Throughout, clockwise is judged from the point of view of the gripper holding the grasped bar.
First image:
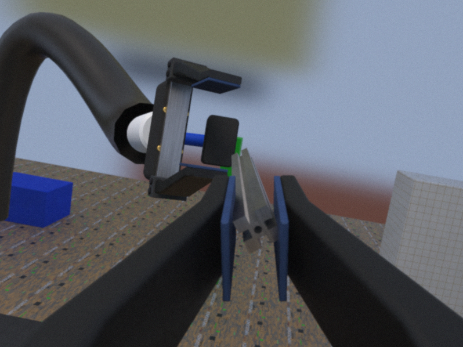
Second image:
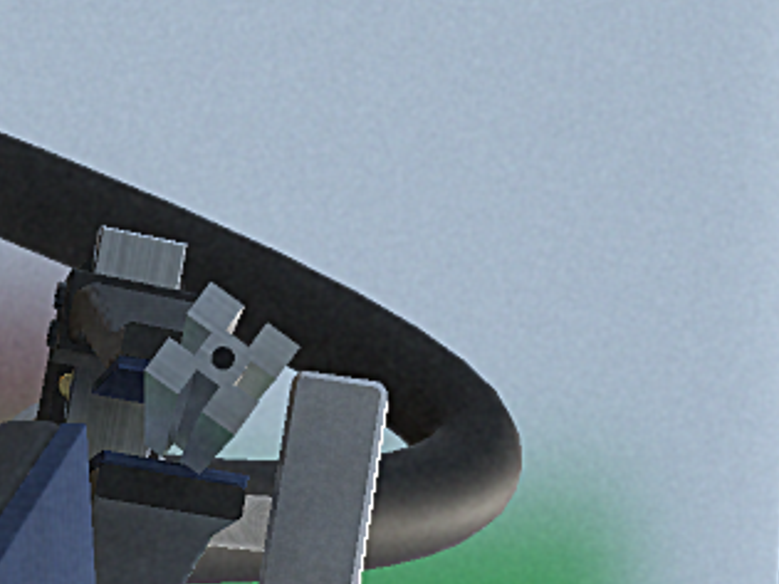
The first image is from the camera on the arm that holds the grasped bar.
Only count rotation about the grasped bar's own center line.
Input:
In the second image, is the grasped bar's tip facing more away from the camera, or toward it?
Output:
Toward
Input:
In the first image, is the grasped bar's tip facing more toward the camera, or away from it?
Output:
Away
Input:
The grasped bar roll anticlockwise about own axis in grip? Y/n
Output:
Yes
